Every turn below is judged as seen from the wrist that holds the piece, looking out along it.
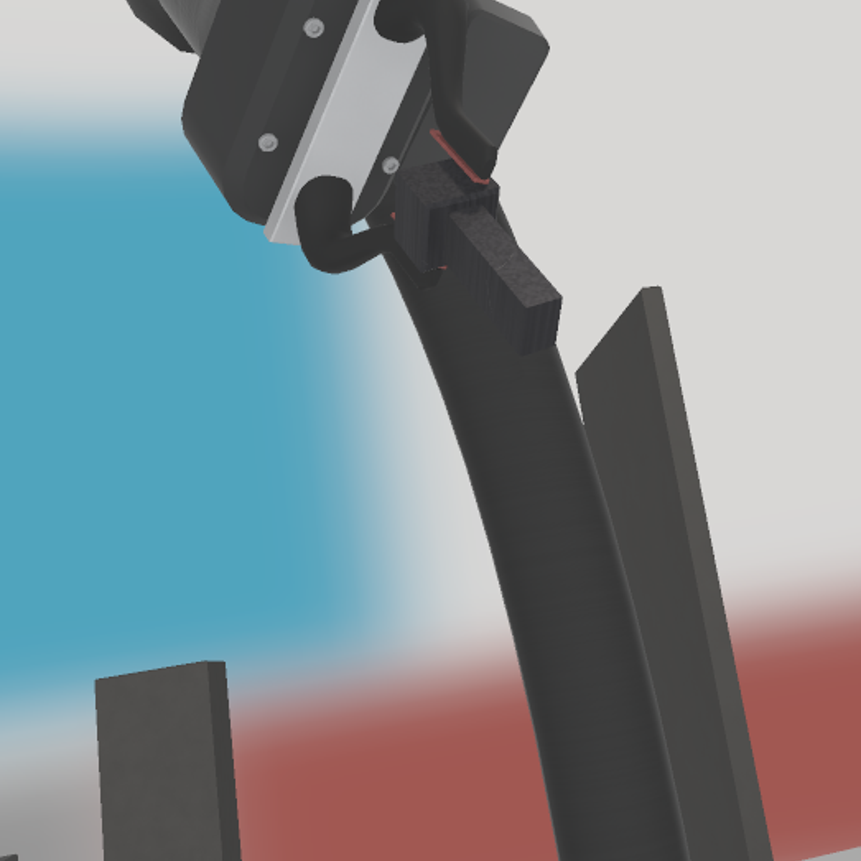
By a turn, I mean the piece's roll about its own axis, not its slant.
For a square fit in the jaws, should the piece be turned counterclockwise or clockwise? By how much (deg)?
Counterclockwise, 24 degrees
